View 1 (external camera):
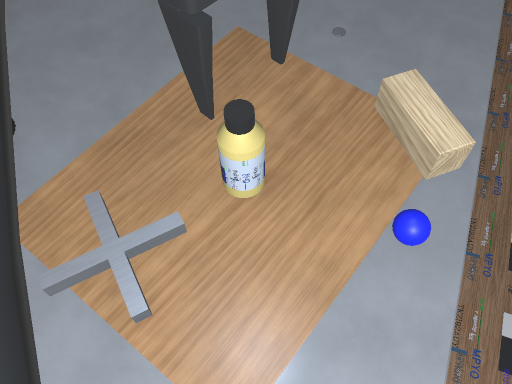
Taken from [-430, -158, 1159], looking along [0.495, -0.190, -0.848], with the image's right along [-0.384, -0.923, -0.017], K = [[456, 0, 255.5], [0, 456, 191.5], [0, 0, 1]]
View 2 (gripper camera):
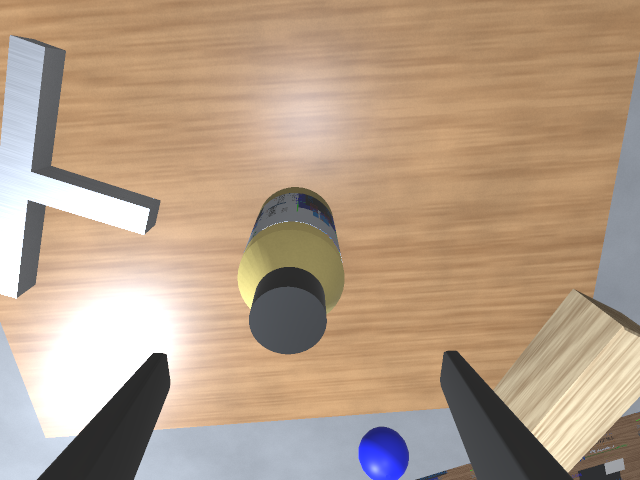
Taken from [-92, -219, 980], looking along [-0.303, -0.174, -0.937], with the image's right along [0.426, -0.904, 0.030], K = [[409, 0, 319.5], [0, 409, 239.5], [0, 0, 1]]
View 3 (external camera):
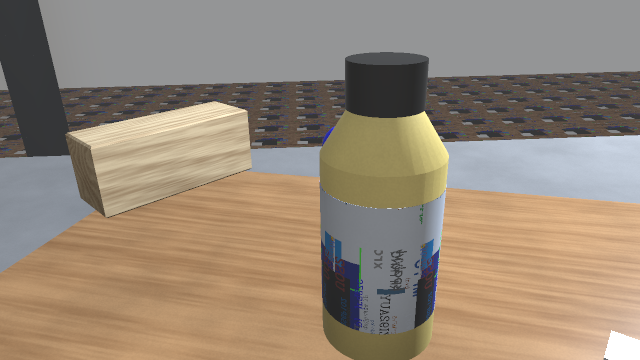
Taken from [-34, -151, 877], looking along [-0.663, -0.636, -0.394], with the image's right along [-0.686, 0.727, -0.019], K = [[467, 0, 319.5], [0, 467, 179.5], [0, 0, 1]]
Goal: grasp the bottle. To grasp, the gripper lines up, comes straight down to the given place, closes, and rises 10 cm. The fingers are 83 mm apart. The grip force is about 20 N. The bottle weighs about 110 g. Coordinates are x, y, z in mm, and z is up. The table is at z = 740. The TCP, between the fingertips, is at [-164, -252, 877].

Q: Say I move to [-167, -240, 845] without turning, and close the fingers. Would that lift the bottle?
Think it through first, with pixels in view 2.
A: Open fingertips: [161, 308] and [384, 307]
Their height above the table: 105 mm
Way in: clear.
The fingers overlap it by 7 mm from their tips.
Width at the pads: 27 mm
Once gripped, the pads press on it head-on.
Weight: about 110 g
Center of mass: [293, 254], 2 mm horizontally from the middle of where it's gripped
The pads can hold that.
Answer: Yes.
